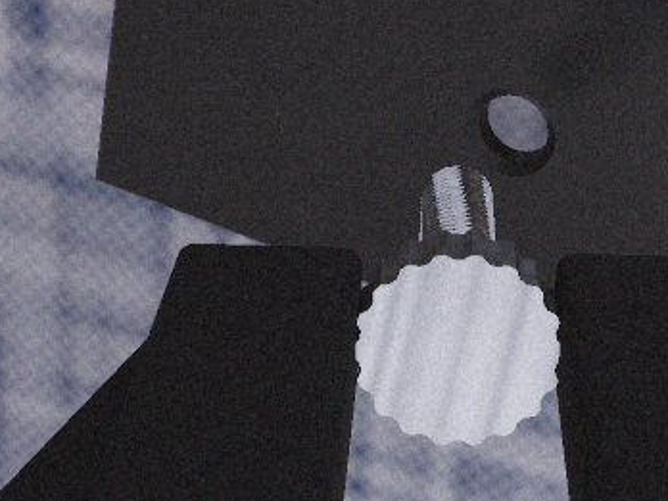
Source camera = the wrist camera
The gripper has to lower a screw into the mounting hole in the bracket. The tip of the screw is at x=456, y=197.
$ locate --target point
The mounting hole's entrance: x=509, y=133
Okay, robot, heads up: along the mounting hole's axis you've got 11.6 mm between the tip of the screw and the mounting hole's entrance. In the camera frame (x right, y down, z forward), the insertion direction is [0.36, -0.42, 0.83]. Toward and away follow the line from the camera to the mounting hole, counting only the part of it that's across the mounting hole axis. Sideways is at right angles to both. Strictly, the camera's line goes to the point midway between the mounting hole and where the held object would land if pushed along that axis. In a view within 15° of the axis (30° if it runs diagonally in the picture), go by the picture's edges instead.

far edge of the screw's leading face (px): x=437, y=224
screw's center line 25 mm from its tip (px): x=458, y=350
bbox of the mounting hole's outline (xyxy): [475, 99, 544, 166]
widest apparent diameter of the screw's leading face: 70 px
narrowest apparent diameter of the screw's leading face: 64 px
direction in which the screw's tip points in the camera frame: [0.01, -0.35, 0.94]
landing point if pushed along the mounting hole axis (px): x=510, y=131

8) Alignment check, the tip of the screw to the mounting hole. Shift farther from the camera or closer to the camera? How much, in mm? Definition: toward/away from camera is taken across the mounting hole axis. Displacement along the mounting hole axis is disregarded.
farther, 0.2 mm

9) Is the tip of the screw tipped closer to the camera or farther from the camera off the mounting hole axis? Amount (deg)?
farther, 17°

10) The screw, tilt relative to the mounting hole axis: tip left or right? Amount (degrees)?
left, 13°

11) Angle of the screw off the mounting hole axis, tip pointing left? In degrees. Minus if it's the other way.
+13
